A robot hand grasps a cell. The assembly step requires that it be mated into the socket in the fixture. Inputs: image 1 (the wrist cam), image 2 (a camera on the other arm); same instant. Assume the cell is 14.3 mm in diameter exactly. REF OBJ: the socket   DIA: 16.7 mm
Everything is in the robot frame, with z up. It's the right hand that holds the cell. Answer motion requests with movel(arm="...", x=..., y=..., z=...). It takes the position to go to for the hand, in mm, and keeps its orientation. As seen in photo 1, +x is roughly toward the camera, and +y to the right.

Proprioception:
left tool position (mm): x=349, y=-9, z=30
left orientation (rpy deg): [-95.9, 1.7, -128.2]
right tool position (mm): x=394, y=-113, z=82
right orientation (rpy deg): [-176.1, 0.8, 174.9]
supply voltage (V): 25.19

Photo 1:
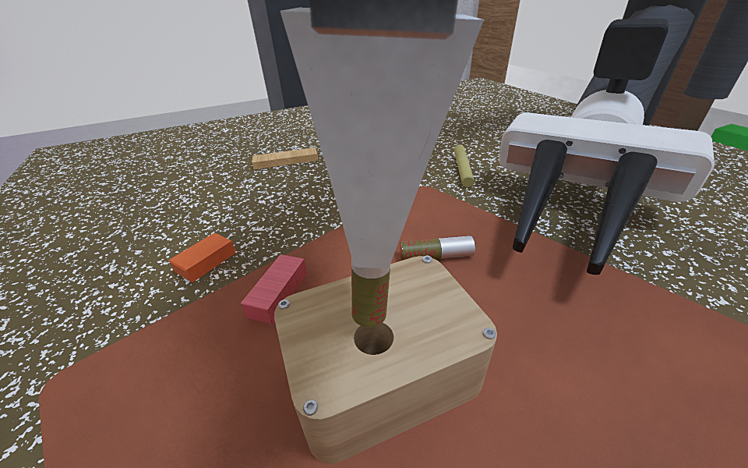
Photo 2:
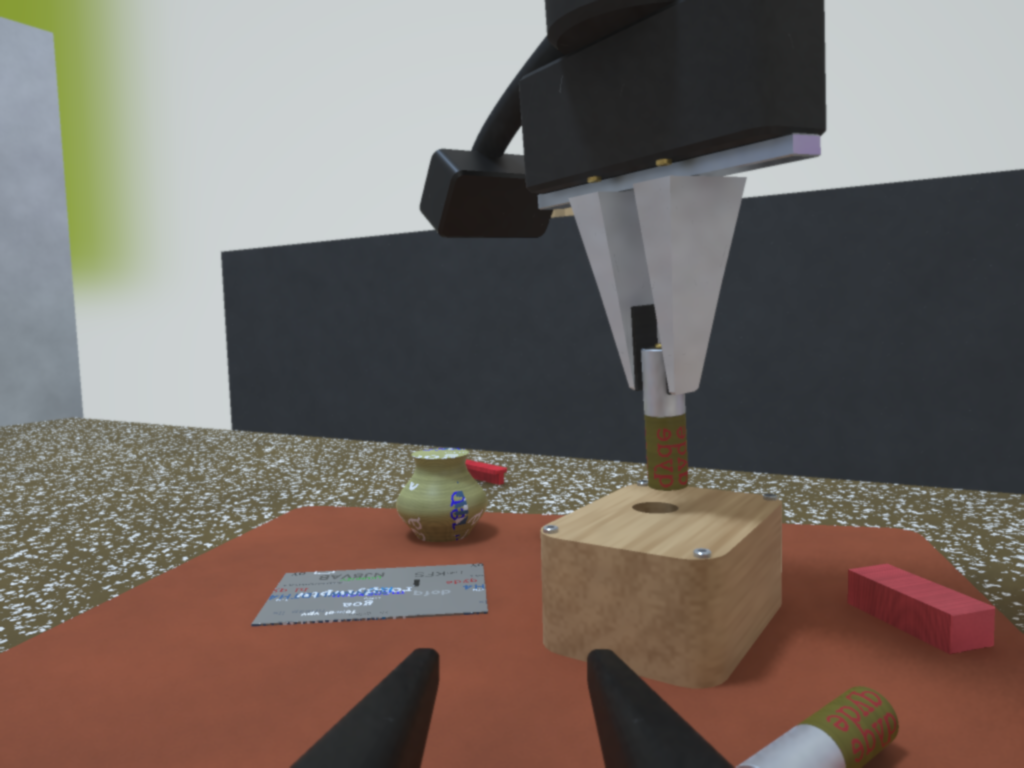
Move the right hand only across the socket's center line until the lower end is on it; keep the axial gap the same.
movel(arm="right", x=399, y=-112, z=82)
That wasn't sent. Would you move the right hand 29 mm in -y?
movel(arm="right", x=394, y=-142, z=82)
